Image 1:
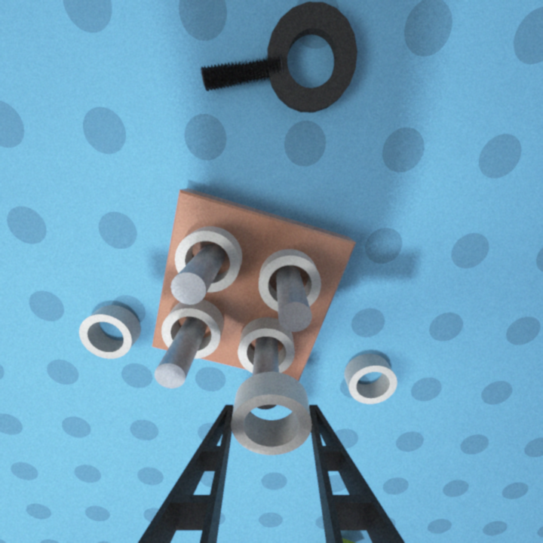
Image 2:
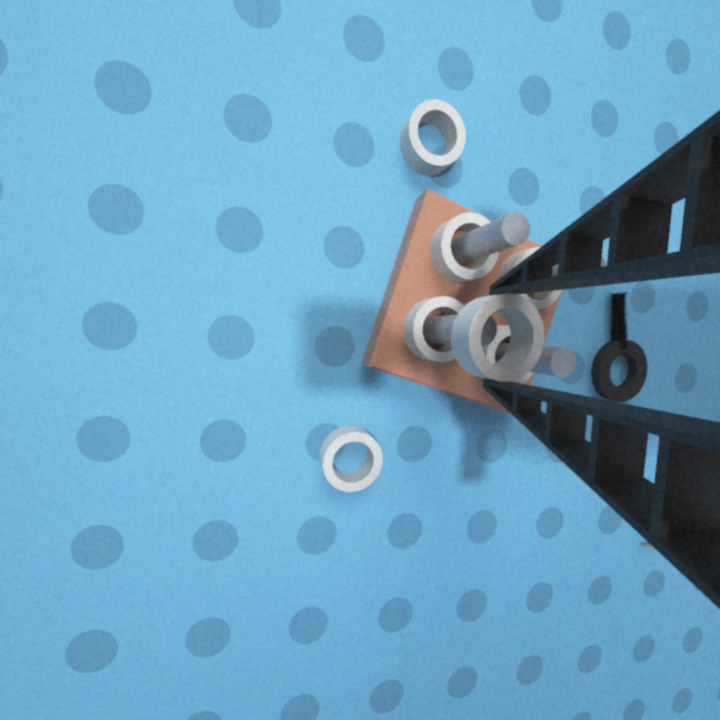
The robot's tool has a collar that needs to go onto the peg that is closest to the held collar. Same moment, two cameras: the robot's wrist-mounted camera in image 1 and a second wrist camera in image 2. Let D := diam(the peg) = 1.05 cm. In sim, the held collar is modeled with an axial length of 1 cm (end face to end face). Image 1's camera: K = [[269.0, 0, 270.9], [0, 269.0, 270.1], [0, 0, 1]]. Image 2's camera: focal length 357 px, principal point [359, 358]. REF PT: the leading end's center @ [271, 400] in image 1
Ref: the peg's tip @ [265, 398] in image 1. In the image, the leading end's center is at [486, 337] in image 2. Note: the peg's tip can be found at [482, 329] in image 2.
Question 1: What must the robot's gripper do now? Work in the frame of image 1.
It's lined up and straight, so push it straight on.

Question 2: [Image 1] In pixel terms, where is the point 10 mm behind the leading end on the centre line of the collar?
[271, 426]

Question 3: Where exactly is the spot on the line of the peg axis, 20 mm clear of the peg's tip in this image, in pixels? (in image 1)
[263, 453]

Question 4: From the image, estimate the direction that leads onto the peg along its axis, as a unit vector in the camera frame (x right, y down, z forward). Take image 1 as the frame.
[0.00, -0.33, 0.94]

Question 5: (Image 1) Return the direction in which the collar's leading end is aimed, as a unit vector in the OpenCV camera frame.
[0.01, -0.33, 0.94]

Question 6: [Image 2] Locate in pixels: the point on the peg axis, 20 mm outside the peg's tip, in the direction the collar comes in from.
[527, 330]

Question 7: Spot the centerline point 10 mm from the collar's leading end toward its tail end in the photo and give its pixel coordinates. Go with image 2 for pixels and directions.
[507, 338]

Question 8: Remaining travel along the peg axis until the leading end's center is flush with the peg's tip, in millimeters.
1.6 mm

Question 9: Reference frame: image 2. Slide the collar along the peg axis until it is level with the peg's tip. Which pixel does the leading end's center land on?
[483, 337]

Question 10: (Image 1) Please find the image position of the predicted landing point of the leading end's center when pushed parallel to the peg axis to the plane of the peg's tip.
[271, 397]

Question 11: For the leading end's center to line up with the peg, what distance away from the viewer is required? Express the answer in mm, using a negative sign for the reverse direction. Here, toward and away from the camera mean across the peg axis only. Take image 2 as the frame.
-0.5
